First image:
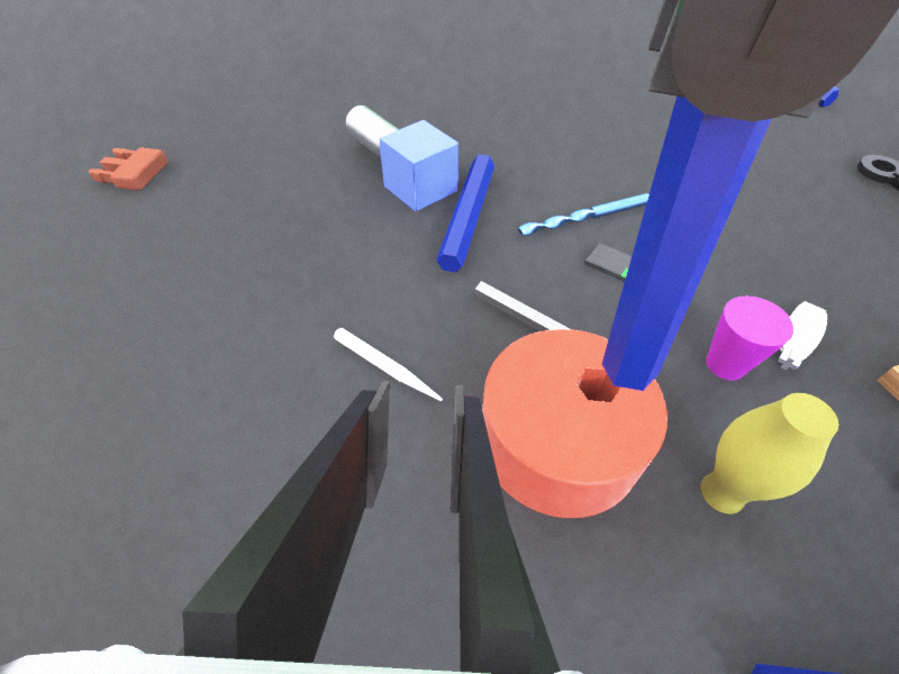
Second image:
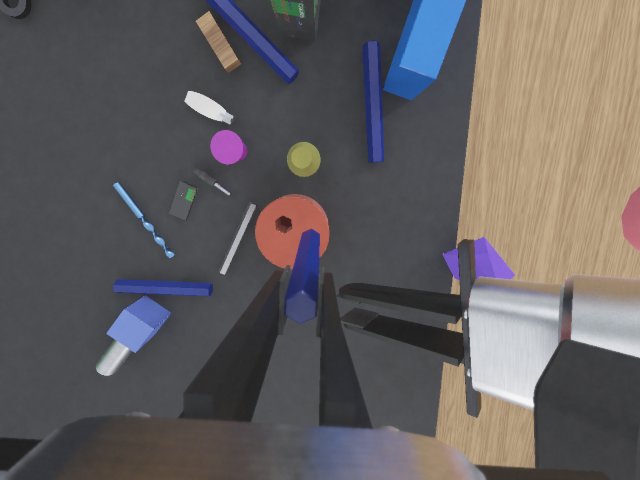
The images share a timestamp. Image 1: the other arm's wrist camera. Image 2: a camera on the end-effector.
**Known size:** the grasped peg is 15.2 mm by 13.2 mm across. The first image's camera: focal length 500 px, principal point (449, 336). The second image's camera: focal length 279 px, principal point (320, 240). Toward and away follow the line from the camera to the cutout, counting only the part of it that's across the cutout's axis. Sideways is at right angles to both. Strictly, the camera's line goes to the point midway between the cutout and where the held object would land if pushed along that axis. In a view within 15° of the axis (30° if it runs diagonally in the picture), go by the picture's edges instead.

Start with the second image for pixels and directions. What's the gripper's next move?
Tilt the grasped peg's back end 4° toward the top of the picture, pivoting on its leading end. Roll it 9° anticlockwise, as seen from its back end. Shift the grasped peg 26 mm to the left and 2 mm toward the top of the picture. Then slide it straight in.
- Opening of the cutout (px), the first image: (598, 384)
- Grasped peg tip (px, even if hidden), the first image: (629, 370)
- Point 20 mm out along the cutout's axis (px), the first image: (611, 353)
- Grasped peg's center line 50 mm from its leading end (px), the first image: (681, 225)
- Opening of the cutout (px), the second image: (283, 224)
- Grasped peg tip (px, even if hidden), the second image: (310, 238)
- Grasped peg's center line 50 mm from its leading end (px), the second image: (307, 263)
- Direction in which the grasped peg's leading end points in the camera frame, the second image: [0.01, -0.29, 0.96]
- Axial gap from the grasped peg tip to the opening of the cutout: 46 mm
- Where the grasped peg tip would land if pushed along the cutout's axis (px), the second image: (312, 226)
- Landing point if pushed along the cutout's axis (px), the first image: (592, 445)
